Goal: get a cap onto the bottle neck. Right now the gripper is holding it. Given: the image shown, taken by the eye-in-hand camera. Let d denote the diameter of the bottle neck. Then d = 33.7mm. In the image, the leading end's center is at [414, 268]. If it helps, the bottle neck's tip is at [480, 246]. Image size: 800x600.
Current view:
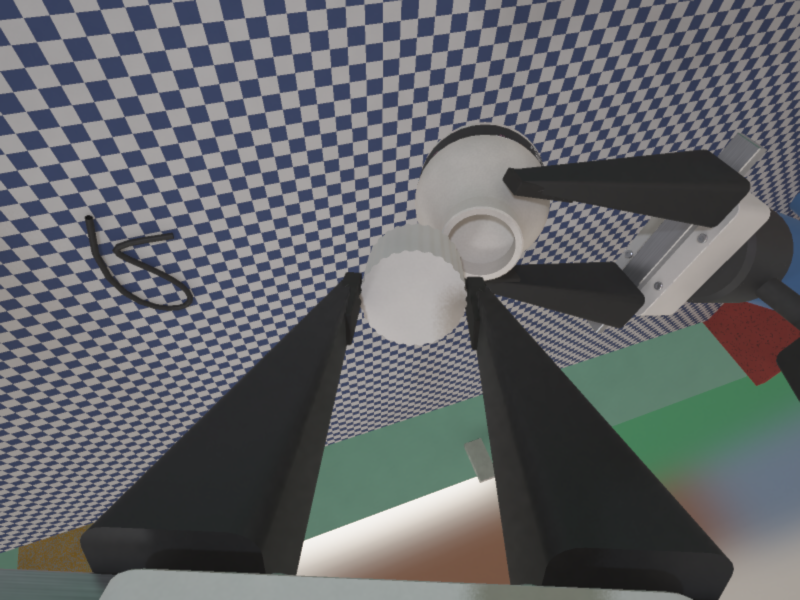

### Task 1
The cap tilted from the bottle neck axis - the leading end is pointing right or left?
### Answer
left
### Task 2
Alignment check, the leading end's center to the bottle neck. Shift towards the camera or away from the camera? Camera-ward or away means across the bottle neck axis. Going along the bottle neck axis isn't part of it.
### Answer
towards
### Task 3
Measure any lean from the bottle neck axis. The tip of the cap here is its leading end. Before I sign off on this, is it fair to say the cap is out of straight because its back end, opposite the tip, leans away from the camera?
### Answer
No
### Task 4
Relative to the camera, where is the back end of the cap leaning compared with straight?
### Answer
Toward the camera
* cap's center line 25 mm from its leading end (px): [413, 296]
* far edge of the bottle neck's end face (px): [475, 279]
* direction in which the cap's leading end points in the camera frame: [0.03, -0.48, 0.88]
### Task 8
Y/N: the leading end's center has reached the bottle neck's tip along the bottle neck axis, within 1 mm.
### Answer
no
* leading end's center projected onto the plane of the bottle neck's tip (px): [416, 260]
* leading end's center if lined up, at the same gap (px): [480, 254]
